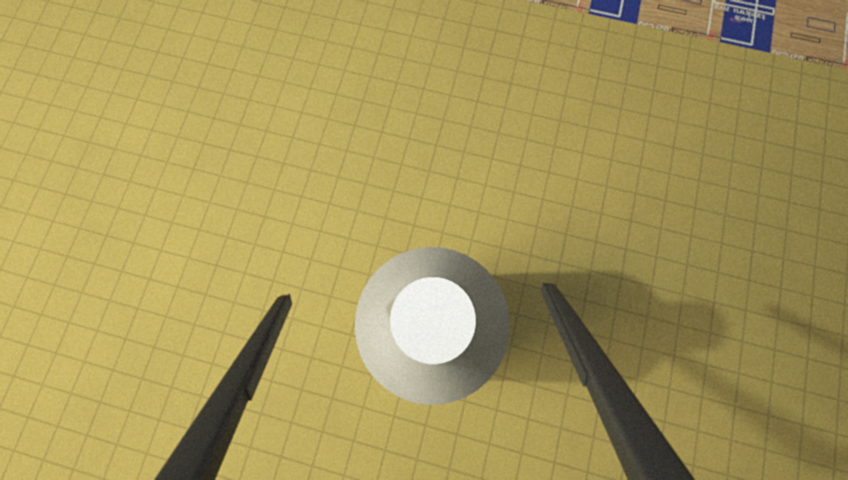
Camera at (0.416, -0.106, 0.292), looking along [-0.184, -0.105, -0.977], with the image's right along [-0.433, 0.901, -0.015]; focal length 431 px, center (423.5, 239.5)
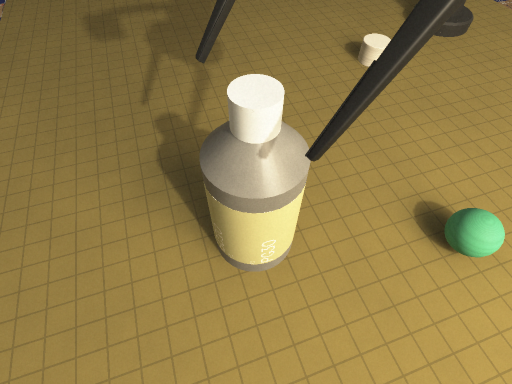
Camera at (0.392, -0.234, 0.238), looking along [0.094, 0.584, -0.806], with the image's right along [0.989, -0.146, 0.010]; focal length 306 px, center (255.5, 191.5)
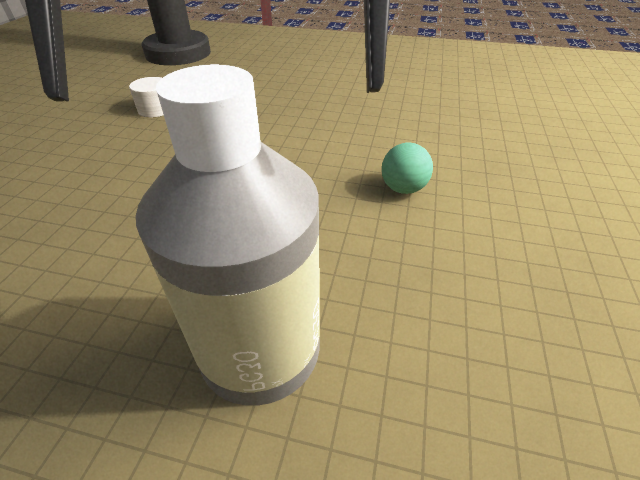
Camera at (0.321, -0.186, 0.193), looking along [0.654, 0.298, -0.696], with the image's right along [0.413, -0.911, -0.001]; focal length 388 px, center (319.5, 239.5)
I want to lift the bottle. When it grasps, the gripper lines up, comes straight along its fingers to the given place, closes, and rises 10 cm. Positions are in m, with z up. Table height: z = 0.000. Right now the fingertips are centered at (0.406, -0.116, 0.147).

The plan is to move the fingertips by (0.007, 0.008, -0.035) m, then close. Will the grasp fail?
No

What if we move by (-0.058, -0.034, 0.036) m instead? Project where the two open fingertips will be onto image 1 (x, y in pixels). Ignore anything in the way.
(246, 55) and (538, 42)

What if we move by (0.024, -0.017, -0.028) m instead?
(247, 340) and (460, 330)
